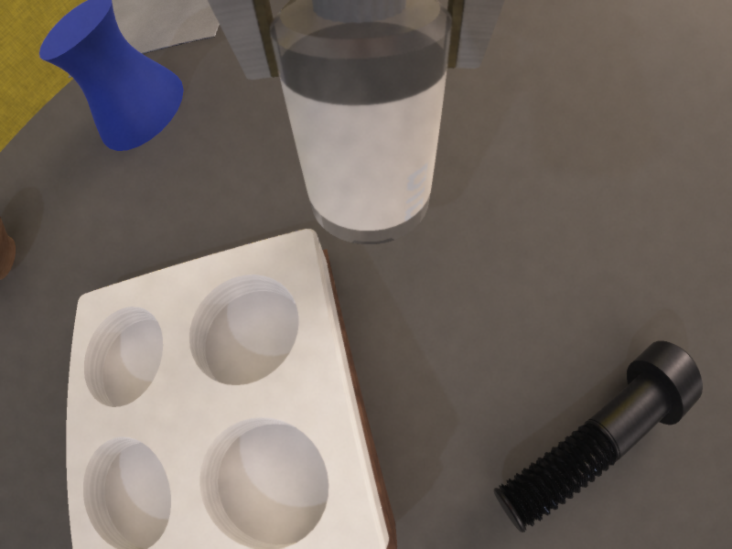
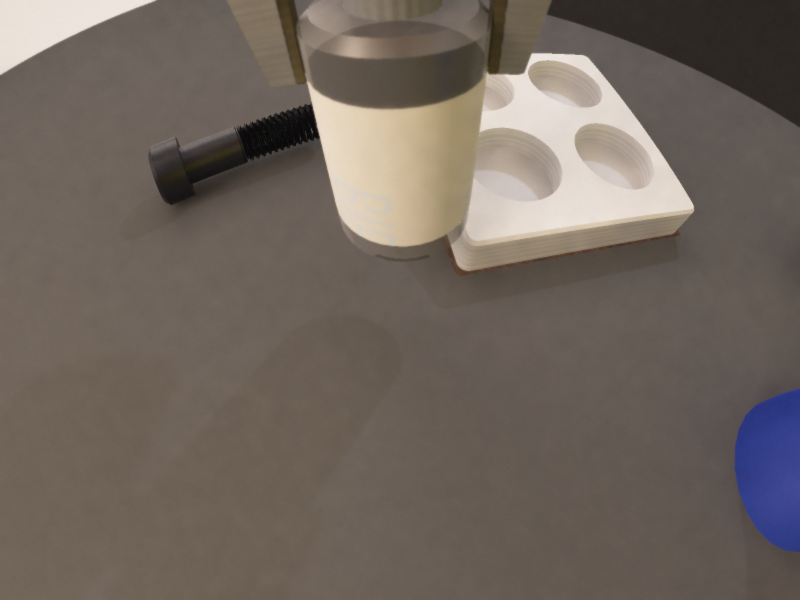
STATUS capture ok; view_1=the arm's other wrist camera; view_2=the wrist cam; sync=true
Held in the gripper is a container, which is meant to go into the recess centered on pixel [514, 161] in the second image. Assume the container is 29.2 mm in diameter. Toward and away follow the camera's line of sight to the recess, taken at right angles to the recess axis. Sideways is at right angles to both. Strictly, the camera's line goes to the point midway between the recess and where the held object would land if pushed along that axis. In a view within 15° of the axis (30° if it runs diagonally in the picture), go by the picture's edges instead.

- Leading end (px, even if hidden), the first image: [370, 199]
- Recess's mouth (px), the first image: [241, 326]
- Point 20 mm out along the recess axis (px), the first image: [205, 288]
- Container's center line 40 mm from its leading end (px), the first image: [362, 59]
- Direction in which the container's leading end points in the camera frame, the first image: [0.04, 0.46, 0.89]
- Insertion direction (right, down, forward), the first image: [0.11, 0.50, 0.86]
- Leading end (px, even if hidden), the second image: [404, 213]
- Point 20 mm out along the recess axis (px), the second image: [531, 111]
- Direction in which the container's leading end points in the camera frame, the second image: [0.04, 0.46, 0.89]
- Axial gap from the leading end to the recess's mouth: 10.6 mm
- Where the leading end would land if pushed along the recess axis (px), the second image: [402, 238]
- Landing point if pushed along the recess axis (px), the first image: [373, 225]
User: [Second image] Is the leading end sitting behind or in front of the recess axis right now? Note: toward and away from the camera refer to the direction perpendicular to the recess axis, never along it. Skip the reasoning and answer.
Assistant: In front
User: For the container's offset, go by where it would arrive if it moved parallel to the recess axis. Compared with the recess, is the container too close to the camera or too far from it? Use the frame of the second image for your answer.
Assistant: Too close
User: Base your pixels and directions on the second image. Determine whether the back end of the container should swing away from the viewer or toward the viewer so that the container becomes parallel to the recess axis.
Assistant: Toward
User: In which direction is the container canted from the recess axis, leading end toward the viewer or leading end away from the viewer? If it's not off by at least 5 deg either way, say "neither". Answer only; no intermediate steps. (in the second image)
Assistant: neither
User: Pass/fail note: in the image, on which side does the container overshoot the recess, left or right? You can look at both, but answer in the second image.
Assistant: Left
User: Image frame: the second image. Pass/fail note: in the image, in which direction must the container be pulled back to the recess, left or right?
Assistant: Right
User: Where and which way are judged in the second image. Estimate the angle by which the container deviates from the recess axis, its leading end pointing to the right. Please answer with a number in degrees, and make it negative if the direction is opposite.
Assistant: +5
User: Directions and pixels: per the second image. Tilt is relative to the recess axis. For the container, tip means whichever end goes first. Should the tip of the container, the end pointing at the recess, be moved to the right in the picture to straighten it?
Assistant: No
